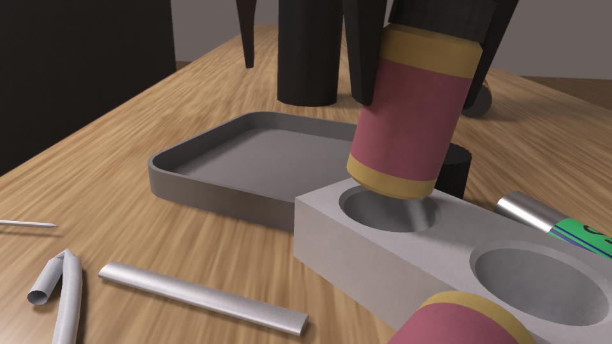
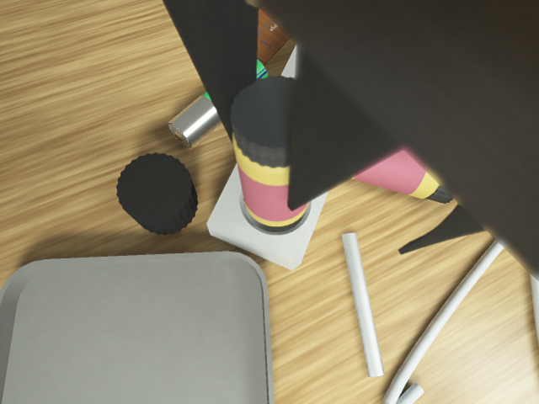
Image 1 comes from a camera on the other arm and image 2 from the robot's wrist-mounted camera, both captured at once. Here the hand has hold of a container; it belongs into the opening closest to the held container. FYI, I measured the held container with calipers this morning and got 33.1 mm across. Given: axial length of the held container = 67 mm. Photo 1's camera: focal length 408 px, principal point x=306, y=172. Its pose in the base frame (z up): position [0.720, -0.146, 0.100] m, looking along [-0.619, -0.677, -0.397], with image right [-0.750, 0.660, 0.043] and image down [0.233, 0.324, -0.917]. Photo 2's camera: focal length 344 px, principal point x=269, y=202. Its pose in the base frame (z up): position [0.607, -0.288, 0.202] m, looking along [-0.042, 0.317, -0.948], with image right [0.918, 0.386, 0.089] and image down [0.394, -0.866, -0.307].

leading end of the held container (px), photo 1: x=387, y=181
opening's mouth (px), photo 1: x=389, y=205
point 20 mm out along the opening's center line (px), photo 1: x=396, y=156
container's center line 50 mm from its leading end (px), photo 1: x=429, y=47
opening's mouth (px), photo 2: x=275, y=199
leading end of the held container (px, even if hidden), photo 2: x=276, y=197
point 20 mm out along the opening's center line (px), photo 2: x=280, y=186
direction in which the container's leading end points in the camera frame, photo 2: [0.02, 0.43, 0.90]
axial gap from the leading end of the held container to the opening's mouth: 9.3 mm
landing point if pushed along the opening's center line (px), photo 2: x=274, y=203
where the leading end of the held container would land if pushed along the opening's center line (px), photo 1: x=384, y=203
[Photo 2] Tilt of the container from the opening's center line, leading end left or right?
right
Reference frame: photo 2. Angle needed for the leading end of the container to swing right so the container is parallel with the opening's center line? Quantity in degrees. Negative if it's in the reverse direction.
-8
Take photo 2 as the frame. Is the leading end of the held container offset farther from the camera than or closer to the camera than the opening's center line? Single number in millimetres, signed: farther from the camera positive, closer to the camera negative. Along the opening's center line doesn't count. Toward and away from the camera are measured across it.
-2.1
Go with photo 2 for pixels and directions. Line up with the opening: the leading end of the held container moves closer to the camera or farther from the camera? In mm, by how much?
farther, 2.1 mm
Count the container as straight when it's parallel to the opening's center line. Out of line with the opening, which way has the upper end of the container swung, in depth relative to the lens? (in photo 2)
Away from the lens
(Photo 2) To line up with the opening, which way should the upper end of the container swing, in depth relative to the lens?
Toward the lens
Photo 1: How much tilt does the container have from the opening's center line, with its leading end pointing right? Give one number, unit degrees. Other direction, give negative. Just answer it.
-9
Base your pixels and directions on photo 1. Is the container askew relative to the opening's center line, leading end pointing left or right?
left
